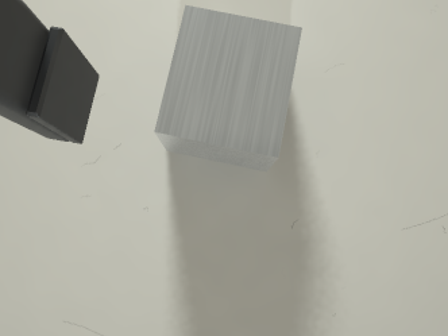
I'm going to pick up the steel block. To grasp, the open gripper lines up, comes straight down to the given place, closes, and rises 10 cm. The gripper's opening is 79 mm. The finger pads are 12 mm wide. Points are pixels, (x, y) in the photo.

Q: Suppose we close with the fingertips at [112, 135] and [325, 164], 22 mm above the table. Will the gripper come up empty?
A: No
